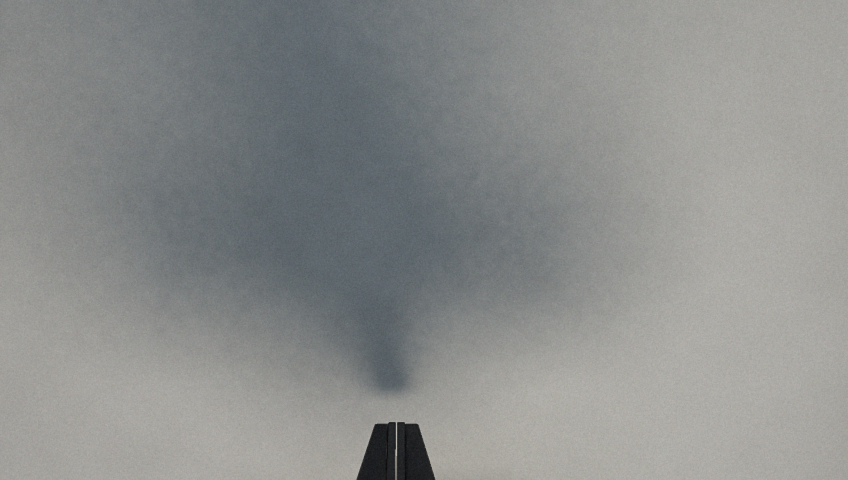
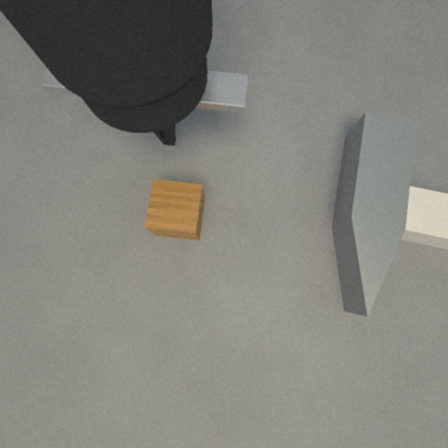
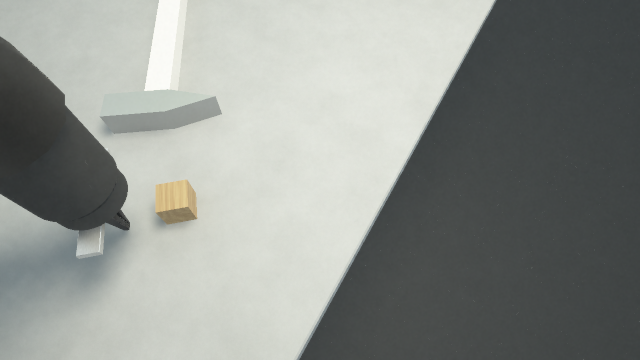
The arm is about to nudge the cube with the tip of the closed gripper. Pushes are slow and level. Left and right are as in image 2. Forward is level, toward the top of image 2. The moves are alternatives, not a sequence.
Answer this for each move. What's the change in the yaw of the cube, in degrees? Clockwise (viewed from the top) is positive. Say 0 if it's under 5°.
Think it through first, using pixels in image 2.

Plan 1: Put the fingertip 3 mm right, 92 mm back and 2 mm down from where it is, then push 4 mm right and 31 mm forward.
Center of mass: (177, 211)
Path: (170, 275) to (177, 228)
The line of the push goes through the center of mass.
That leaves almost no lever to turn it.
Answer: 0

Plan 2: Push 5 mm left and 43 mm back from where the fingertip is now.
Center of mass: (177, 211)
Path: (169, 142) to (159, 202)
Looking along the push, its line passes 14 mm right of the center of mass.
Pushing on the right turns it counterclockwise.
Answer: -20

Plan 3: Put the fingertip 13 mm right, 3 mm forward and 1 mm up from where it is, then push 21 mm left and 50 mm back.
Center of mass: (177, 211)
Path: (187, 138) to (155, 207)
Looking along the push, its line passes 17 mm right of the center of mass.
Pushing on the right turns it counterclockwise.
Answer: -34

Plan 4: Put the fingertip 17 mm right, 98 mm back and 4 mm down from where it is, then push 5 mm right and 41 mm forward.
Center of mass: (177, 211)
Path: (191, 285) to (199, 224)
Looking along the push, its line passes 14 mm right of the center of mass.
Pushing on the right turns it counterclockwise.
Answer: -24
